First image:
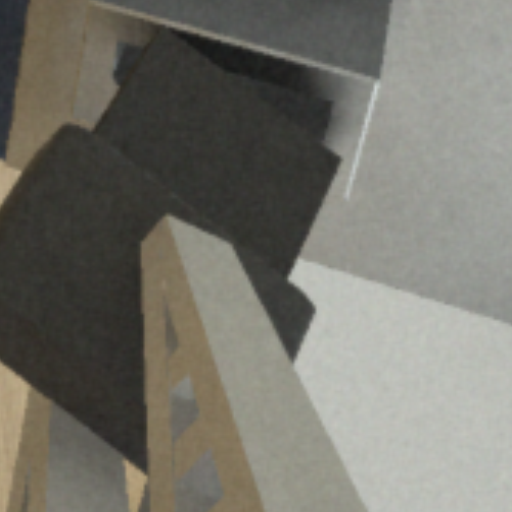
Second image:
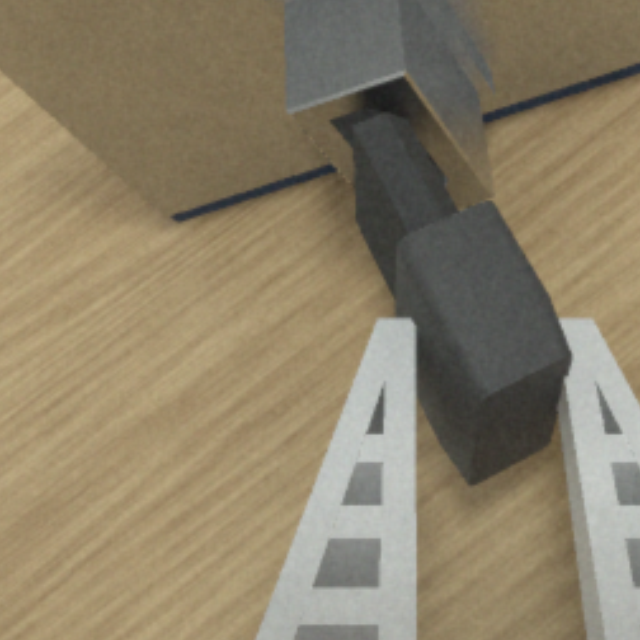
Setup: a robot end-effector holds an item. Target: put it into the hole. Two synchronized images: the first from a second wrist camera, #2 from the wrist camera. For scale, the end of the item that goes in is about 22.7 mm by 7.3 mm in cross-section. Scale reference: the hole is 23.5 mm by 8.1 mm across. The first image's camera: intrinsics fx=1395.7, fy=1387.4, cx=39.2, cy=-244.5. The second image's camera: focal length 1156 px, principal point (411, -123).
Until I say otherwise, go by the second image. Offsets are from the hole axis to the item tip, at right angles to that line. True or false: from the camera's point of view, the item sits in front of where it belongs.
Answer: True
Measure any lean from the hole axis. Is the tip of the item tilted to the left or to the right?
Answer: The tip is tilted to the left.
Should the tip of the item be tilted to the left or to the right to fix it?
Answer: The tip should be tilted to the right.
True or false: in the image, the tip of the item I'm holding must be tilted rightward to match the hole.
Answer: True
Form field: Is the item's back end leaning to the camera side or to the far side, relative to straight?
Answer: The back end leans 3.3° to the far side.
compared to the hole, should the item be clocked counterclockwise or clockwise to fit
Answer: counterclockwise
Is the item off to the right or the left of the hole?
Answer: It's off to the left.
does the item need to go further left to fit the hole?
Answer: no
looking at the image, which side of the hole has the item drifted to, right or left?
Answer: left
